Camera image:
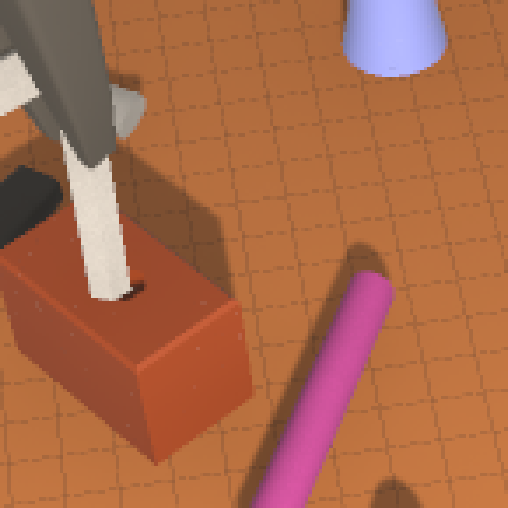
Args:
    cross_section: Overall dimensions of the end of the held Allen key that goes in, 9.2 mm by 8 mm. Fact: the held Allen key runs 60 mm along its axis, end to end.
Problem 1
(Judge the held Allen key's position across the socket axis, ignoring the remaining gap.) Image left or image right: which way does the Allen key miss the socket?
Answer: Image left

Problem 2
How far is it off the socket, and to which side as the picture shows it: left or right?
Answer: 2.7 mm to the left

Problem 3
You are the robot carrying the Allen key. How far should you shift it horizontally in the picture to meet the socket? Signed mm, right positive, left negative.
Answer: +2.7 mm
